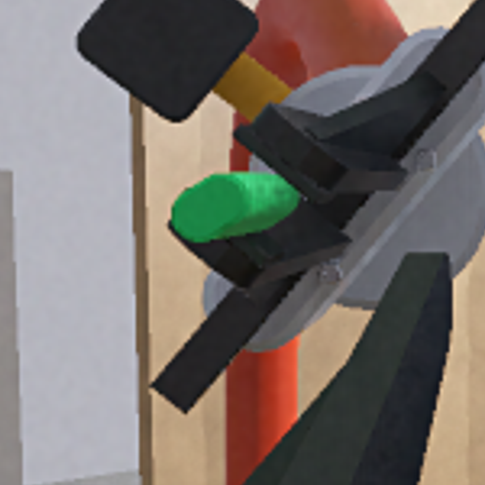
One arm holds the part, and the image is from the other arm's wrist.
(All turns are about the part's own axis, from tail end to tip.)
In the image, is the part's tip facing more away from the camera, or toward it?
toward
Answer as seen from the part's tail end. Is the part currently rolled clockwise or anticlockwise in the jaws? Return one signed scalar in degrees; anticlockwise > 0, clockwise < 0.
17
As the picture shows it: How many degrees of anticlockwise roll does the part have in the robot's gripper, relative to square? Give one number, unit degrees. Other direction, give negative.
-17
